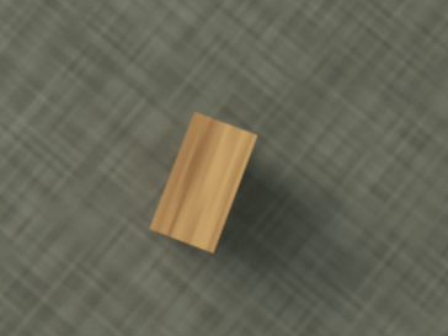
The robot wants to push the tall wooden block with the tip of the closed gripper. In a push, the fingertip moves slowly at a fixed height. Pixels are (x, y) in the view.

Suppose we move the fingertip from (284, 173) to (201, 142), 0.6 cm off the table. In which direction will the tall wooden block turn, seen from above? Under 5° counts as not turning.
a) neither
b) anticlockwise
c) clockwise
b
